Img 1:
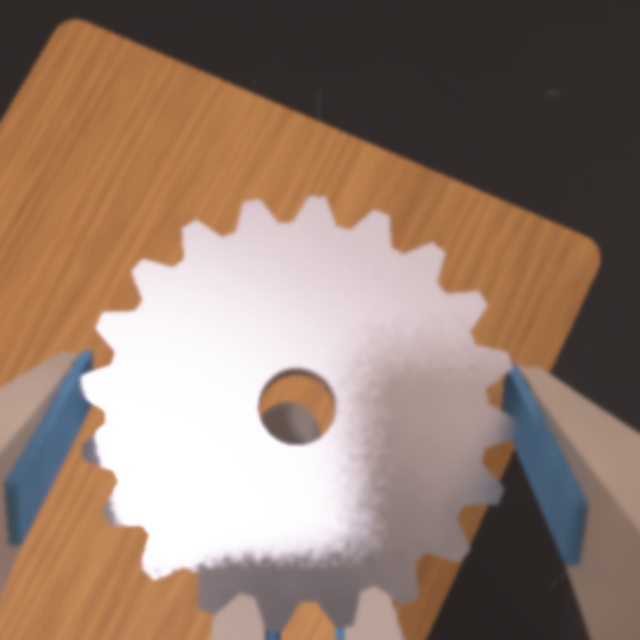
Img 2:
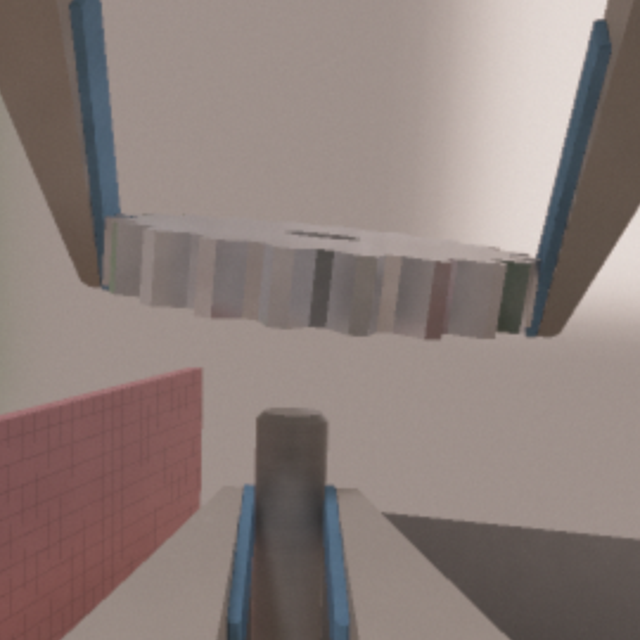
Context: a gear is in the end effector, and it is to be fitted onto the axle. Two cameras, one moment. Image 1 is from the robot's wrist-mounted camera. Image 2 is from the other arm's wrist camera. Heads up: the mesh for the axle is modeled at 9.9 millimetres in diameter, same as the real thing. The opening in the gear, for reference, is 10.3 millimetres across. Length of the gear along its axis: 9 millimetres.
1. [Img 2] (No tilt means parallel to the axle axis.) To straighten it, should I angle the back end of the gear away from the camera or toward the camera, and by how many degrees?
Away from the camera, 4 degrees

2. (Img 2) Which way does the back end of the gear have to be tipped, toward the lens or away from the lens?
Away from the lens

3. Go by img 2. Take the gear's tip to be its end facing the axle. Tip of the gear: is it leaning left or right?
Left.

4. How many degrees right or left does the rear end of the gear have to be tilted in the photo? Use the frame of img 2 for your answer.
4° left.

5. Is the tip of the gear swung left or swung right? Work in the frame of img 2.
It's swung left.

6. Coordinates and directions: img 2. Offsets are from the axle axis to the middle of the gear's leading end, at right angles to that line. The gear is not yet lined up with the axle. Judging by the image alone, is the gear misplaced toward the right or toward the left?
Toward the right

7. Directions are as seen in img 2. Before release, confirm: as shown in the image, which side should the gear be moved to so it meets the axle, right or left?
Left

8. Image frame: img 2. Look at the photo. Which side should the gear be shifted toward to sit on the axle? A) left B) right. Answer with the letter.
A
